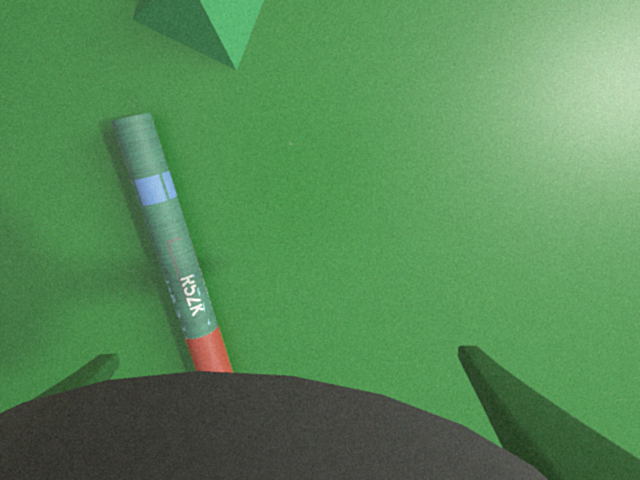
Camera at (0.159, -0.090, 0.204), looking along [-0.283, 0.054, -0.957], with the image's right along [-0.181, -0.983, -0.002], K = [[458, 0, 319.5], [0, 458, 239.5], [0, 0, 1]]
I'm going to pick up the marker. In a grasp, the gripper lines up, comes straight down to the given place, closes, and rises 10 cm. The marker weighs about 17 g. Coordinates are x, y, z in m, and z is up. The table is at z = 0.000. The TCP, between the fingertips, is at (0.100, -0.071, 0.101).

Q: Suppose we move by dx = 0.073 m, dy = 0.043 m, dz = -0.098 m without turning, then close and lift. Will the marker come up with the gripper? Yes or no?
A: No
